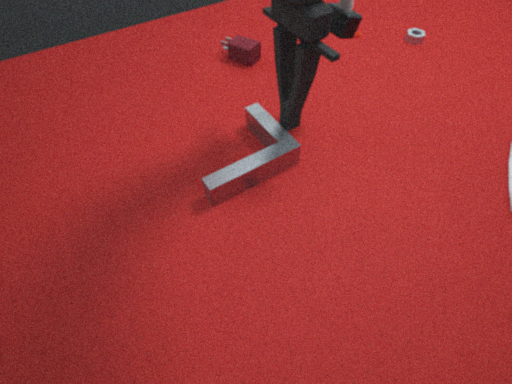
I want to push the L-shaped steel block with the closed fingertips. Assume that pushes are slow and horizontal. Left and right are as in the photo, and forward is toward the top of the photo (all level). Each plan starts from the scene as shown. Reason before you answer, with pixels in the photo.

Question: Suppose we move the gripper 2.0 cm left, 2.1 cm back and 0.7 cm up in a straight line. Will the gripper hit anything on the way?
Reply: Path of the gripper's tip: (289, 125) to (273, 132)
Height above the table: 1.6 cm to 2.3 cm
After 0.9 cm, a finger hits the L-shaped steel block at (278, 130).
Answer: Yes.

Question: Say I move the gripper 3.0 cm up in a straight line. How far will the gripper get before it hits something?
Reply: Path of the gripper's tip: (289, 125) to (291, 104)
Height above the table: 1.6 cm to 4.6 cm
Nothing is in the way.
Answer: All the way

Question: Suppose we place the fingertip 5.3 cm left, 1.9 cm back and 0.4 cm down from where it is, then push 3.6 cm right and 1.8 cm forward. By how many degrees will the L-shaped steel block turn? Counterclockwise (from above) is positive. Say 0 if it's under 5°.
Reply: Center of mass: (259, 154)
Path: (245, 138) to (274, 127)
Looking along the push, its line passes 3.2 cm left of the center of mass.
Pushing on the left turns it clockwise.
Answer: -18
